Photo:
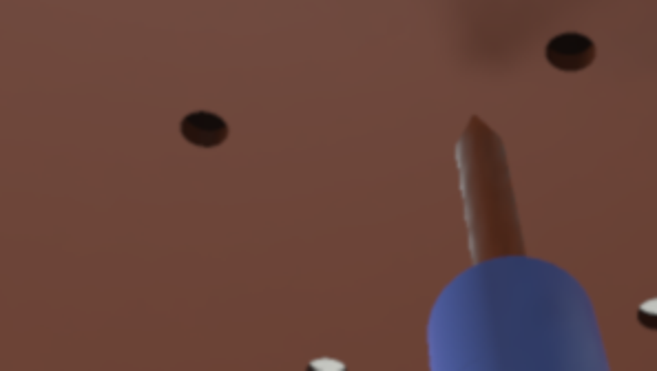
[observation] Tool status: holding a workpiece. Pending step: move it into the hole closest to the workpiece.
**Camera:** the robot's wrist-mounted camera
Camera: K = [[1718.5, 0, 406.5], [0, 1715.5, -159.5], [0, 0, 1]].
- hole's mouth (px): [570, 52]
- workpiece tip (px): [474, 117]
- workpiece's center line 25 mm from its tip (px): [509, 317]
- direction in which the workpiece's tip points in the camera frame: [-0.04, -0.29, 0.96]
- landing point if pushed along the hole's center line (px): [475, 81]
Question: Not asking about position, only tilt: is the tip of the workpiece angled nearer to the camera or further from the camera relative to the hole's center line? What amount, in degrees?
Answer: further, 16°
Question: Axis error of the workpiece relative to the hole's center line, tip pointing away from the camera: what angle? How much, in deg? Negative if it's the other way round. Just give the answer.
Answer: +16
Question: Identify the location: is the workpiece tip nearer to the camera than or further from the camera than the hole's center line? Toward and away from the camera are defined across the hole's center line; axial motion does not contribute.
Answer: further
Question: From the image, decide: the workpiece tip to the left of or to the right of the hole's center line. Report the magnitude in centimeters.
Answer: left, 0.7 cm
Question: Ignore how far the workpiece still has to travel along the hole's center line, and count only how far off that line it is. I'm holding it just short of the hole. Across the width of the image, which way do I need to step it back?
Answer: To the right.
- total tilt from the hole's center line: 17°
